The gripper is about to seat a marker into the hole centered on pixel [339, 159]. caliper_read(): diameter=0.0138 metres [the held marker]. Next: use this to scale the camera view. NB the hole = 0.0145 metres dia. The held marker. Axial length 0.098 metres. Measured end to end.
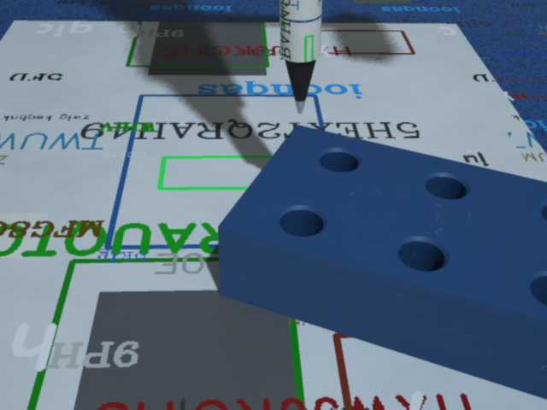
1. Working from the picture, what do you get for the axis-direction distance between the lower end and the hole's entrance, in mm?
16
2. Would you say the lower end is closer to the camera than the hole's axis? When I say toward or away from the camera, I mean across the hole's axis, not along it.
no
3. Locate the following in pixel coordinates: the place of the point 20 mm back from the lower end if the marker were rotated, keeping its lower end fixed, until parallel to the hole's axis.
(303, 62)
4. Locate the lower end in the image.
(300, 113)
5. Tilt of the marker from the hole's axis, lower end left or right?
right
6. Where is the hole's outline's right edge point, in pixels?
(358, 161)
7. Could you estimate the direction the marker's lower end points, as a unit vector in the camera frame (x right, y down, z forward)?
[0.02, 0.79, 0.61]
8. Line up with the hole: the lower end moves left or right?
right
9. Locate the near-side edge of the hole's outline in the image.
(338, 170)
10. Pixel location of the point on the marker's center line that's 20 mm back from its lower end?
(300, 62)
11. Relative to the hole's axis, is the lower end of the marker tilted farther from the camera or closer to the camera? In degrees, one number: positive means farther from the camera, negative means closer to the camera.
1
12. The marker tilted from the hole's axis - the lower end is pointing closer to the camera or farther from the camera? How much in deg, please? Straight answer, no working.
1 degree farther
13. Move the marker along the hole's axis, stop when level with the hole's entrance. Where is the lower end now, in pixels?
(297, 149)
